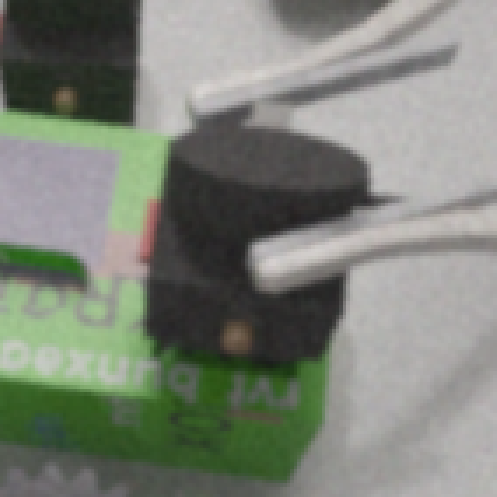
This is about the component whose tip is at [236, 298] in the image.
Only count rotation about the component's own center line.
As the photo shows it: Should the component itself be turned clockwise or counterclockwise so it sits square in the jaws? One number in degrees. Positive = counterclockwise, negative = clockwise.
27
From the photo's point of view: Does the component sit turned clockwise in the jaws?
yes
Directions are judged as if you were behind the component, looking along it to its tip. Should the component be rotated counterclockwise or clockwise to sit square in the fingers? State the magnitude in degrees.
27° counterclockwise
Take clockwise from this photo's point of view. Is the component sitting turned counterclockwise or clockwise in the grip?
clockwise
